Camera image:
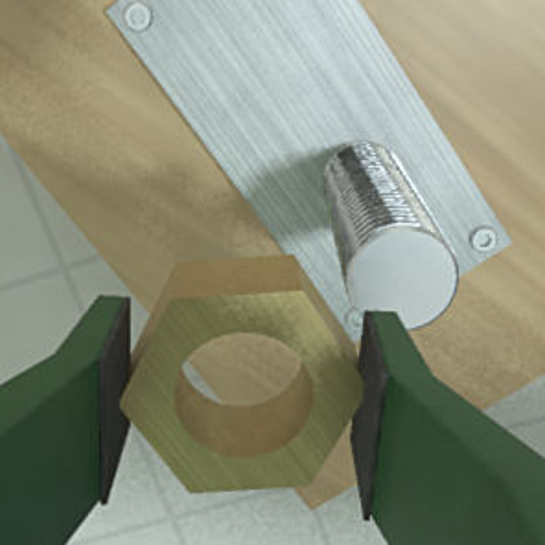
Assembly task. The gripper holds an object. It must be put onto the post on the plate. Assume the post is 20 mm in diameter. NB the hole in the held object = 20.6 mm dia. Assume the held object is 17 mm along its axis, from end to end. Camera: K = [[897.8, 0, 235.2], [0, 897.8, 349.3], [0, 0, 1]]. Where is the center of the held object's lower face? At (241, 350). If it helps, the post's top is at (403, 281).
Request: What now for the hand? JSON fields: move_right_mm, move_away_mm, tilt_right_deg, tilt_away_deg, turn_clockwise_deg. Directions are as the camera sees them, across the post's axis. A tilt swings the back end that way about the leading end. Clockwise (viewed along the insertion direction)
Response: {"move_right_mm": 28.5, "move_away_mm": -2.9, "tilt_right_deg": -3, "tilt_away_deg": 0, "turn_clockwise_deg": 0}

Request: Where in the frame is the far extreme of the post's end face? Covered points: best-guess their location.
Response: (408, 329)

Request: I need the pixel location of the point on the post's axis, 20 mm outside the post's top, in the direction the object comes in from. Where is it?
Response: (421, 325)

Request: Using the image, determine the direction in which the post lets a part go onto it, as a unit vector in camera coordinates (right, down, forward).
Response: [0.03, -0.40, 0.91]

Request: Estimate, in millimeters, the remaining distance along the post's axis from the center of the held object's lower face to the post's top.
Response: 12.6 mm

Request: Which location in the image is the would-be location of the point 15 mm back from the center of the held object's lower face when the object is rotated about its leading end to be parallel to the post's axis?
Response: (238, 391)

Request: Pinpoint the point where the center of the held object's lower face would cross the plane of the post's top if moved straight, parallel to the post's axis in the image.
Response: (243, 321)

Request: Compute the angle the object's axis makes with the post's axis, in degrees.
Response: 3 degrees
